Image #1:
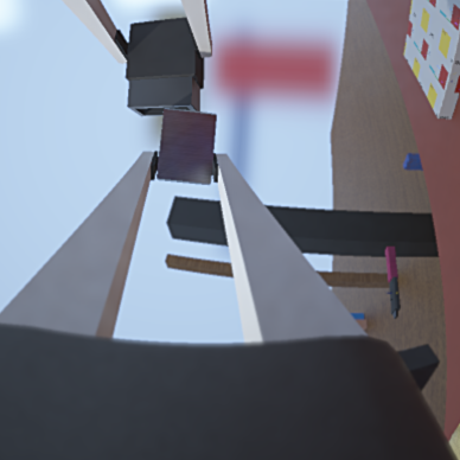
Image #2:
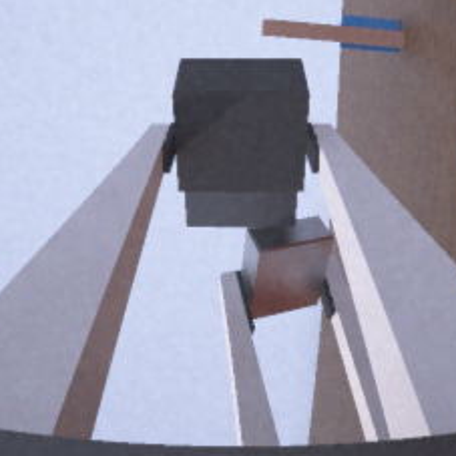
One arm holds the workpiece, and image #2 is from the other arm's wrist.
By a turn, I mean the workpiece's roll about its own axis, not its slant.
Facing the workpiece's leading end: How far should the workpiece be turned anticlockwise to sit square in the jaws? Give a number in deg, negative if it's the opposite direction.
-4.6
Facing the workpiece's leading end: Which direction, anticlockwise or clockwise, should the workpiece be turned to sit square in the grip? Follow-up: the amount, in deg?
4.6° clockwise
